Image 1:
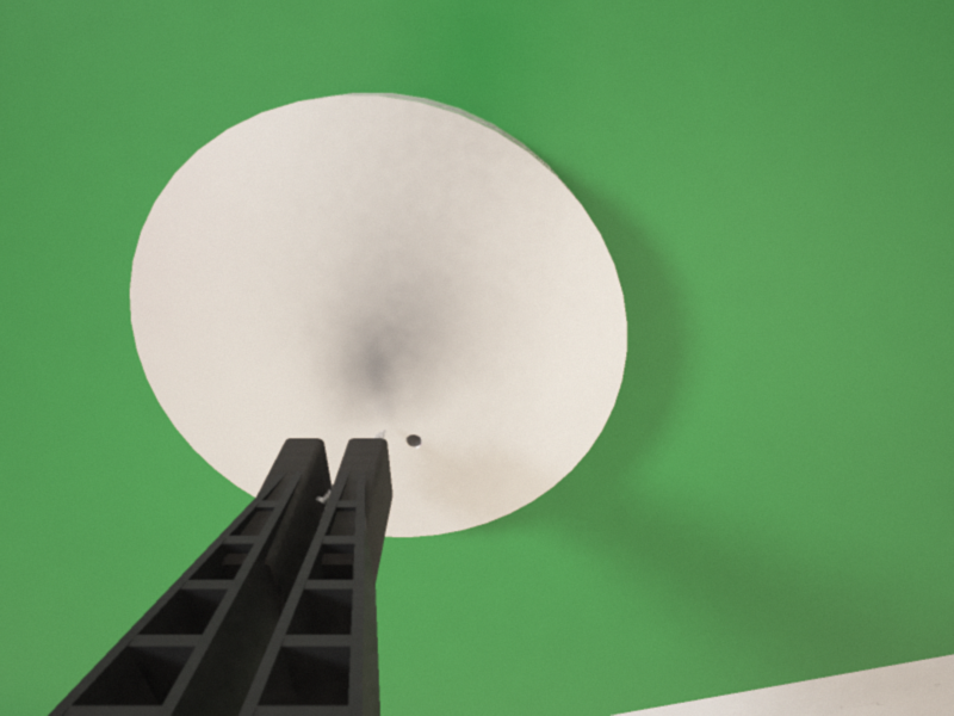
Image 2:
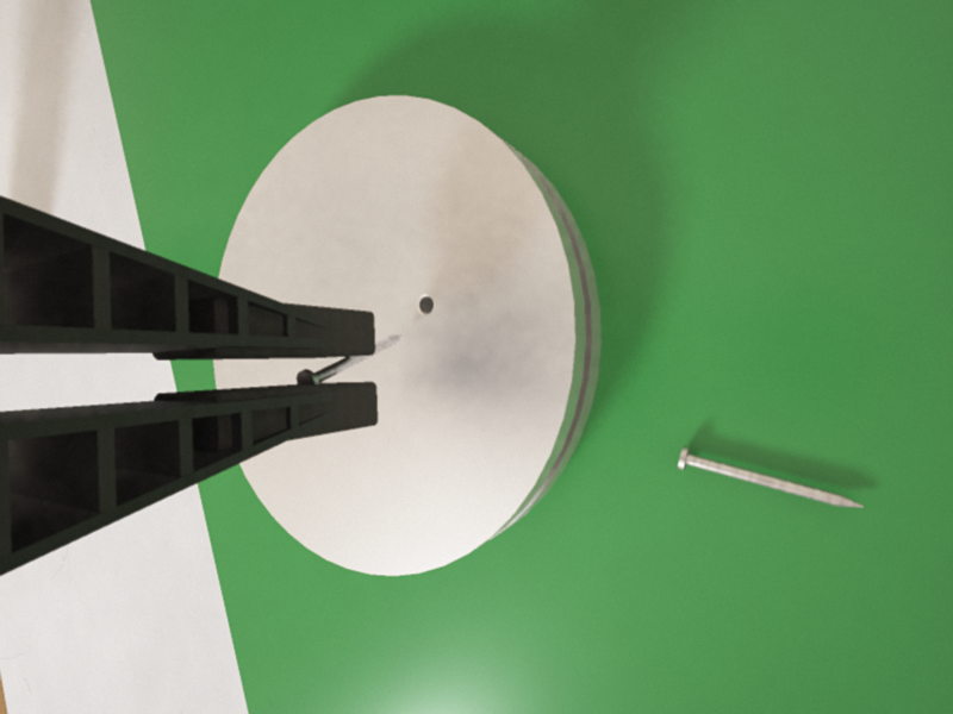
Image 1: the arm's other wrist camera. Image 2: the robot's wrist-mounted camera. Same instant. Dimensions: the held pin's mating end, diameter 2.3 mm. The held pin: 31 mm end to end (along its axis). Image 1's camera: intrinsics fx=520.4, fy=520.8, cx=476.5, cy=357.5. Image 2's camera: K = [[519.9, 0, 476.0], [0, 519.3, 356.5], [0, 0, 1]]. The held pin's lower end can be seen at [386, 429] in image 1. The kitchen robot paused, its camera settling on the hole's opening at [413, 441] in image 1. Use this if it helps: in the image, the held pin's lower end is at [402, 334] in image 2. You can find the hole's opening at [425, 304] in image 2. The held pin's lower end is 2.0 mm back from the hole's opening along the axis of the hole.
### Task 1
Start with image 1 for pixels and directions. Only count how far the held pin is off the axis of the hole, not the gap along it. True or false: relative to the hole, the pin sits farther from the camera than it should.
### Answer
False

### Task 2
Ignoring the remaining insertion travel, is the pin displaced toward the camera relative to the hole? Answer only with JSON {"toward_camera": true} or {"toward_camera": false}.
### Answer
{"toward_camera": true}

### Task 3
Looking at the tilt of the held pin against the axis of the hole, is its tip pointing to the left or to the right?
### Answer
Right
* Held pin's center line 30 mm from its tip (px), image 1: [320, 506]
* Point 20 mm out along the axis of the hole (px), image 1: [405, 493]
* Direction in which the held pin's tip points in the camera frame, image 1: [0.33, -0.44, 0.83]
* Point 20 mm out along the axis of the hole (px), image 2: [366, 297]
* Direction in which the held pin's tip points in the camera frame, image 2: [0.49, -0.34, 0.81]
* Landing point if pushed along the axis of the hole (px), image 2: [407, 335]
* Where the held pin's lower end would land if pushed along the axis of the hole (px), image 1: [387, 425]
